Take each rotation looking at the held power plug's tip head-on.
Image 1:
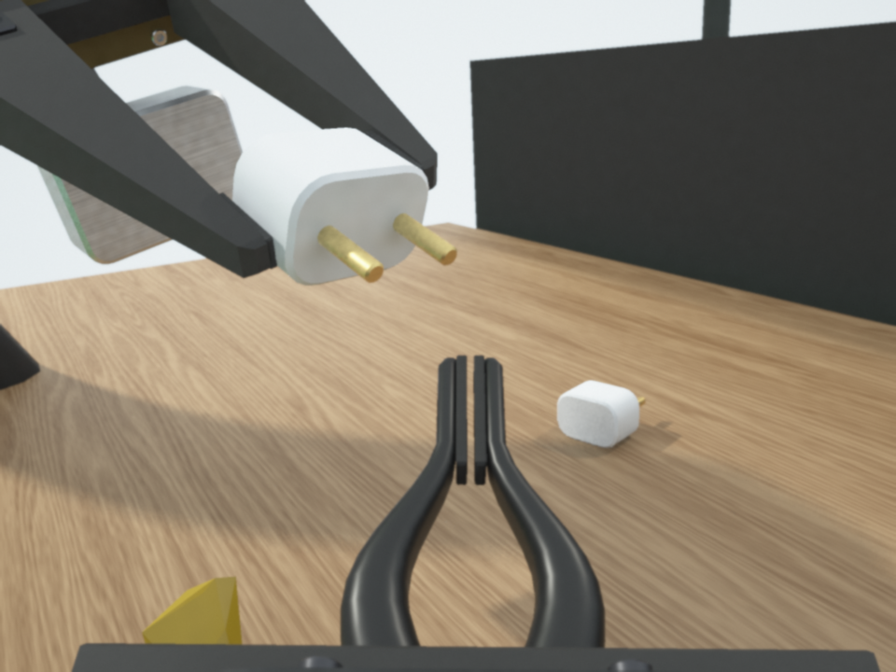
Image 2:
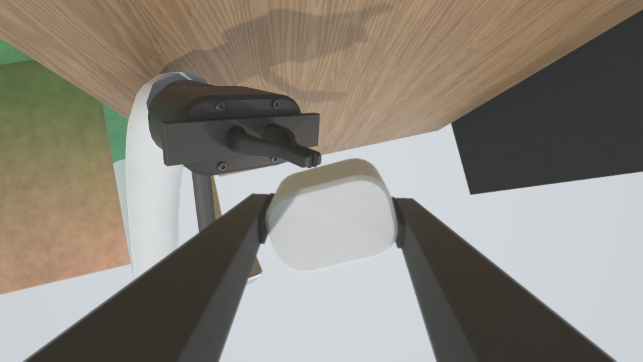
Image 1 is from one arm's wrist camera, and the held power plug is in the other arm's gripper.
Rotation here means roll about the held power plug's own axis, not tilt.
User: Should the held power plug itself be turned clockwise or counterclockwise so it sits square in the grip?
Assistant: Counterclockwise
